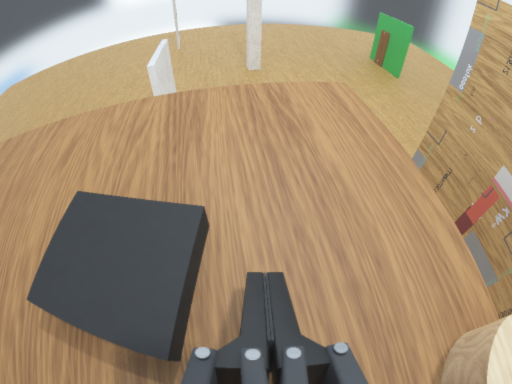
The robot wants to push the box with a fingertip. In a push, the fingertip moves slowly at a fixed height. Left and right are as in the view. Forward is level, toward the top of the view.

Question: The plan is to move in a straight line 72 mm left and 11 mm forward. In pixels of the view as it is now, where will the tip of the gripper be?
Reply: [134, 262]

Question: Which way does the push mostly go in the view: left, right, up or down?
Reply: left

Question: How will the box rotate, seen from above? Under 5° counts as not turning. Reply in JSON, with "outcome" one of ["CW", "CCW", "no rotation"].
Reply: {"outcome": "no rotation"}
